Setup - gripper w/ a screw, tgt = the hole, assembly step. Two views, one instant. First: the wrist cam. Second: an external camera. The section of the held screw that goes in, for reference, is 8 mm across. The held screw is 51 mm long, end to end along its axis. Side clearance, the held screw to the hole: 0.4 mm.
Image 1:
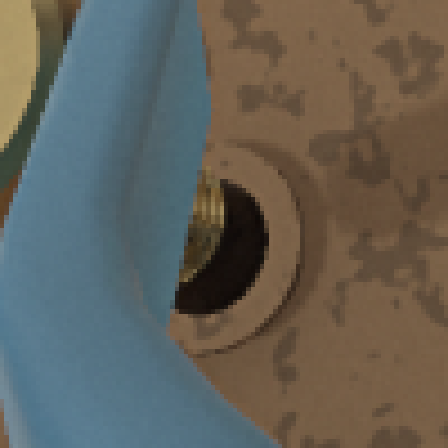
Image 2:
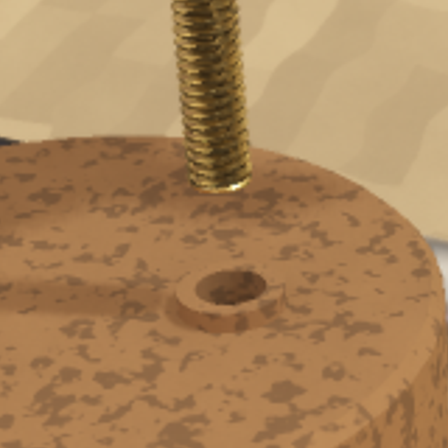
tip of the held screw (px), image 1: x=164, y=220
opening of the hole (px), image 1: x=205, y=245
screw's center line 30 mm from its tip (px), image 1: x=41, y=151
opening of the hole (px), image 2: x=230, y=287
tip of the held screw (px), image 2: x=220, y=180
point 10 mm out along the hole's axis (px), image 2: x=224, y=215
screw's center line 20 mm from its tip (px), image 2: x=206, y=26
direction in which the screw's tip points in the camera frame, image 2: [0.04, 0.89, 0.45]
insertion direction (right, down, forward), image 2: [0.04, 0.89, 0.45]
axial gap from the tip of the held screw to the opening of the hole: 14.8 mm
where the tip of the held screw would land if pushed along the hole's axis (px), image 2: x=229, y=287
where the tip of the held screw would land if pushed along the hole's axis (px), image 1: x=207, y=244

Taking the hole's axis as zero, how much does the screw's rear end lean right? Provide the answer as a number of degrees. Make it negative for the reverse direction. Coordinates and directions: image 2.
-0.1
